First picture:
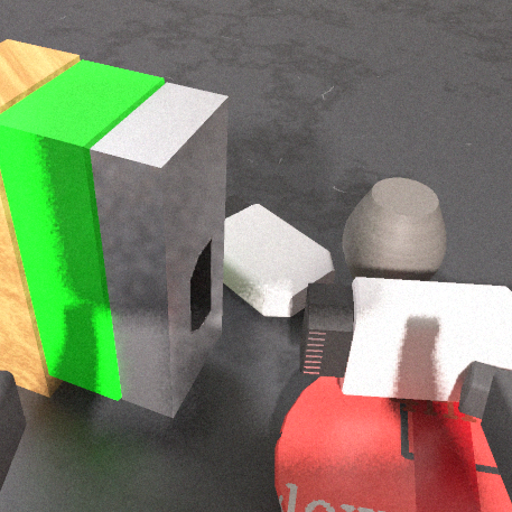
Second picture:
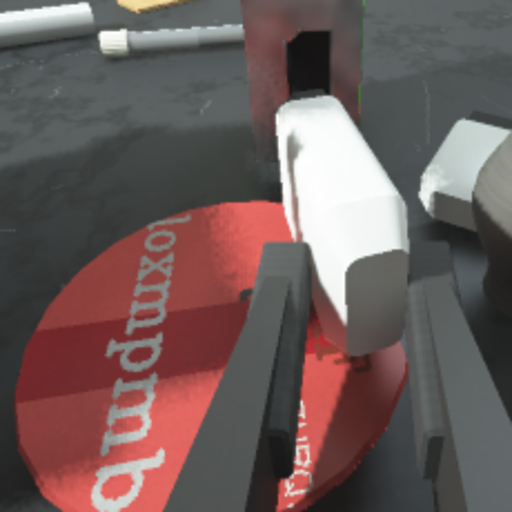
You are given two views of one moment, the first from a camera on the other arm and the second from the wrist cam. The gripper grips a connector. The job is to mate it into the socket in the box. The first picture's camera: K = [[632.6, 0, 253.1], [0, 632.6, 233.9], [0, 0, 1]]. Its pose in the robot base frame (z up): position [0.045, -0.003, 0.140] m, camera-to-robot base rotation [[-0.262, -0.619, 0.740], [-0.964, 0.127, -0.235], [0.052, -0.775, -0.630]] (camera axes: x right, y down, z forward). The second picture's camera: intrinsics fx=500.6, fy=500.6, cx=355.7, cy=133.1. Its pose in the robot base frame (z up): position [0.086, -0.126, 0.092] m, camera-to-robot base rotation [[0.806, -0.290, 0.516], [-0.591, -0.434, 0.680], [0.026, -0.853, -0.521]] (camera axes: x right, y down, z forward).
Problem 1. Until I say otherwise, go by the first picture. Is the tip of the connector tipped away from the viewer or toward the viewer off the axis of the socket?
Toward

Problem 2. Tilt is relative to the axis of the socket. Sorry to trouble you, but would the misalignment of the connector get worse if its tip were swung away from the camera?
No

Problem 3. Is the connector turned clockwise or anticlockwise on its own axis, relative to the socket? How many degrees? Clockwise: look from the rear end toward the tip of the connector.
1.5° anticlockwise

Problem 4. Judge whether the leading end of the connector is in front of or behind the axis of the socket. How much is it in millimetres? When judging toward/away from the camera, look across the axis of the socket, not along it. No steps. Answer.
3 mm behind

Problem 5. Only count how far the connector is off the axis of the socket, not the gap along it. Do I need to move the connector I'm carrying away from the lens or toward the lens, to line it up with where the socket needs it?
I need to move it toward the lens.

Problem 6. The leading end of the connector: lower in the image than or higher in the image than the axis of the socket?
Lower

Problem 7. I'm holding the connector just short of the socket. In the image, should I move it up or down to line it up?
up

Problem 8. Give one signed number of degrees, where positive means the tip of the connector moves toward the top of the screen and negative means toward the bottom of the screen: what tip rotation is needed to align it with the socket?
13.8

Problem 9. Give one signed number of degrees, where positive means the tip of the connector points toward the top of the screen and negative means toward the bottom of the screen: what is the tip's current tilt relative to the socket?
-13.8
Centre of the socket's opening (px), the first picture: (200, 291)
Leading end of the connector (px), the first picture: (303, 334)
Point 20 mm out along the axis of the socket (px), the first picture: (283, 317)
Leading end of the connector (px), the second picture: (301, 137)
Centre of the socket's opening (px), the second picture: (308, 73)
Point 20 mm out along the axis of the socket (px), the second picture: (301, 111)
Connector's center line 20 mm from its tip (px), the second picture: (324, 190)
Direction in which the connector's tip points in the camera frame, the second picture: [-0.31, -0.49, 0.81]
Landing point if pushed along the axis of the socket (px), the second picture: (310, 86)
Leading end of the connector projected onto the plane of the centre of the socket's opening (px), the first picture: (201, 301)

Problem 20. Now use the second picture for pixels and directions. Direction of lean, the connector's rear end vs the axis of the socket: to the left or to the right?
Right

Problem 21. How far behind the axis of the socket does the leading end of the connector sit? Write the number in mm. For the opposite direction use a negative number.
4

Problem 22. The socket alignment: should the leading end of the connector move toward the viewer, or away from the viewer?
Toward
